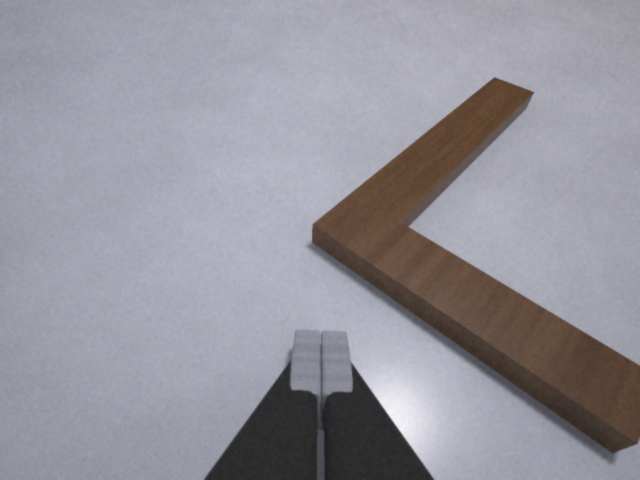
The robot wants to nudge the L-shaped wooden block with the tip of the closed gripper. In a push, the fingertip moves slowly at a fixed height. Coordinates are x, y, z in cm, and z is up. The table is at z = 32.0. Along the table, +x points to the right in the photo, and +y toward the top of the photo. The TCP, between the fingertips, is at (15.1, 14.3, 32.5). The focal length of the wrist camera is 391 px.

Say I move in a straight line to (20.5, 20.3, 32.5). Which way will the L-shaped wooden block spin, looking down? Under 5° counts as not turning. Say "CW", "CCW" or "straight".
straight

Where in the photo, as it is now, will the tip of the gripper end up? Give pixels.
(443, 219)

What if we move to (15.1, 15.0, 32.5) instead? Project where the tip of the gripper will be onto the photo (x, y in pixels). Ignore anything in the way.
(320, 326)

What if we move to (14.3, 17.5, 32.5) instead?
(299, 268)
